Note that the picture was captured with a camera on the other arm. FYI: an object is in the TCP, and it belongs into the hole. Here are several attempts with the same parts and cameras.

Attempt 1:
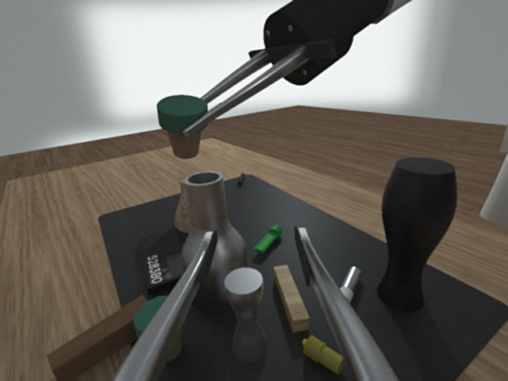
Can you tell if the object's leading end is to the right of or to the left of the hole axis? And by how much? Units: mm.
left, 12.3 mm
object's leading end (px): [186, 152]
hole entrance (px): [203, 177]
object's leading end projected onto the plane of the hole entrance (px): [190, 178]
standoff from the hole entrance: 25.7 mm

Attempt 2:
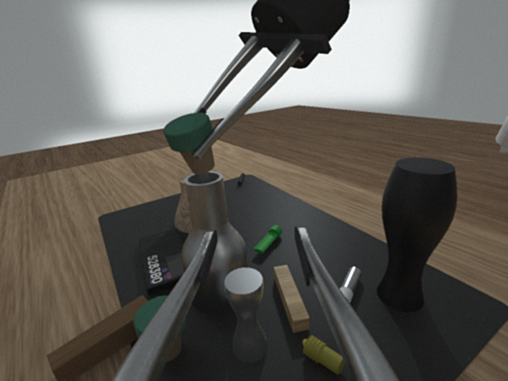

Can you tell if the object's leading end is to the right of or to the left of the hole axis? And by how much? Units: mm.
right, 1.1 mm
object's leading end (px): [203, 167]
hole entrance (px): [203, 177]
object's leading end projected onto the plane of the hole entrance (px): [204, 176]
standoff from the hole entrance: 9.6 mm

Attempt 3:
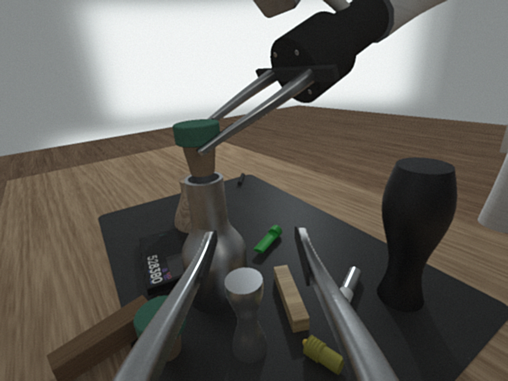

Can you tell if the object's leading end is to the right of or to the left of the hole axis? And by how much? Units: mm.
0.0 mm
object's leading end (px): [202, 172]
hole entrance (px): [203, 177]
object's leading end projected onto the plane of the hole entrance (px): [203, 177]
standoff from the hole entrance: 5.4 mm

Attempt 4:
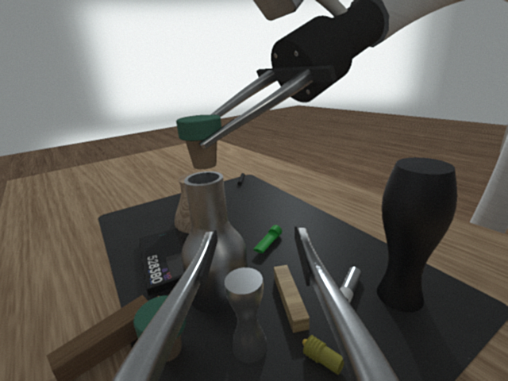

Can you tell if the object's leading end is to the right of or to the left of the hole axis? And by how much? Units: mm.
right, 2.9 mm
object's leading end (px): [205, 165]
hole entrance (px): [203, 177]
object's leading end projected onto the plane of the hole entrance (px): [206, 172]
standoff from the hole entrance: 7.5 mm

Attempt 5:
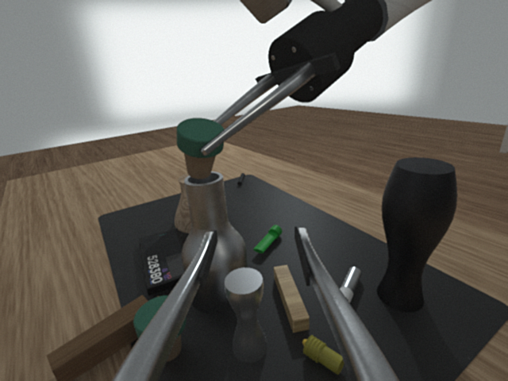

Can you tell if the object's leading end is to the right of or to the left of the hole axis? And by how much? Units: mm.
left, 3.3 mm
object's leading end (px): [199, 171]
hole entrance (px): [203, 177]
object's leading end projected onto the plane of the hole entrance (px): [199, 176]
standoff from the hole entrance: 5.1 mm

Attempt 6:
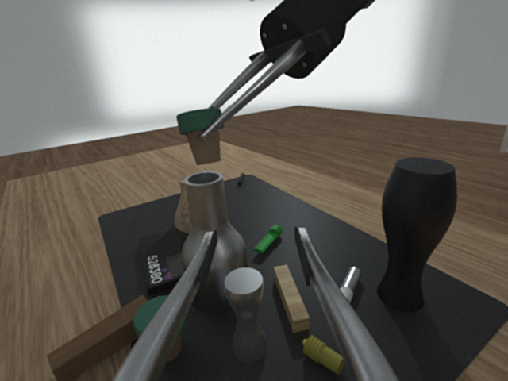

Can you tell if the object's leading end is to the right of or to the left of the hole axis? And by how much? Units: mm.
right, 6.5 mm
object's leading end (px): [208, 162]
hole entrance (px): [203, 177]
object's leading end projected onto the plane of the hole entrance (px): [210, 177]
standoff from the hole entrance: 14.3 mm

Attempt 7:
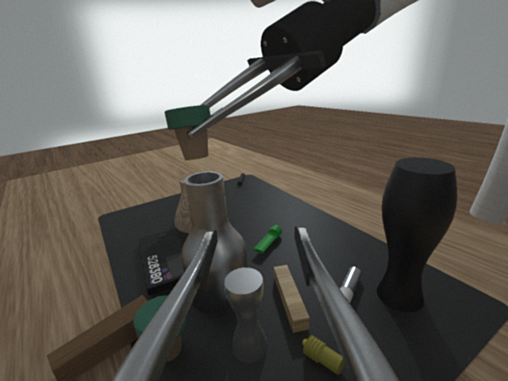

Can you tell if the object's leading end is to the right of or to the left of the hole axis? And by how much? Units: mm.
left, 3.8 mm
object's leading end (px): [196, 157]
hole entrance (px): [203, 177]
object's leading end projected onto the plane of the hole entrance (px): [199, 174]
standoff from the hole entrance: 17.3 mm

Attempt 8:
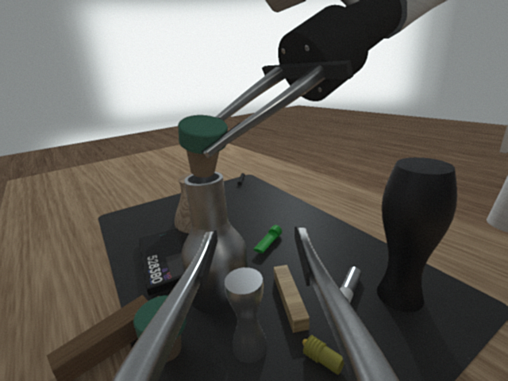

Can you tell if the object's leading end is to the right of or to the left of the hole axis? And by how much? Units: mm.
right, 0.2 mm
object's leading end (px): [202, 170]
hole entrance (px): [203, 177]
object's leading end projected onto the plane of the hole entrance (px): [204, 178]
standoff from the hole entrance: 8.3 mm
